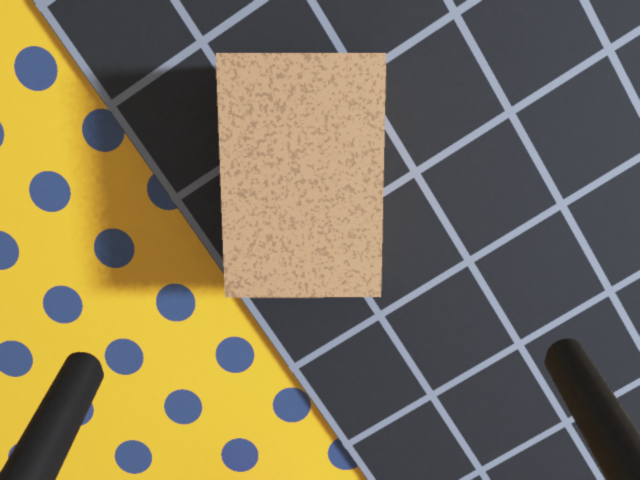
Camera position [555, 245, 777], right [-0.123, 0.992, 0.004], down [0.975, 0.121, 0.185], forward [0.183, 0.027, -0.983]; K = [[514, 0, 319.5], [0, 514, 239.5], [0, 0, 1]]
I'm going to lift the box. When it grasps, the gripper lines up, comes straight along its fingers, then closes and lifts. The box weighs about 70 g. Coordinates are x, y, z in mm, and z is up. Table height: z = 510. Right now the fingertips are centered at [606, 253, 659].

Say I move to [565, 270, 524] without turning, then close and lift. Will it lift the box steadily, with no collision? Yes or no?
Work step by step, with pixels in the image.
Open fingertips: [255, 172] and [475, 166]
Their height above the table: 14 mm
Way in: a finger hits the box at [241, 202].
Answer: No

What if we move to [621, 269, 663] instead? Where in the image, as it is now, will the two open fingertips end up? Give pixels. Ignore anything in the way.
[158, 436] and [602, 424]

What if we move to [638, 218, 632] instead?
[19, 410] and [370, 401]

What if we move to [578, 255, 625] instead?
[160, 229] and [519, 219]

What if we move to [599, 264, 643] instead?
[167, 320] and [561, 309]

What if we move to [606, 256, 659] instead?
[114, 366] and [554, 354]

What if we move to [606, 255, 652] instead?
[122, 353] and [538, 342]
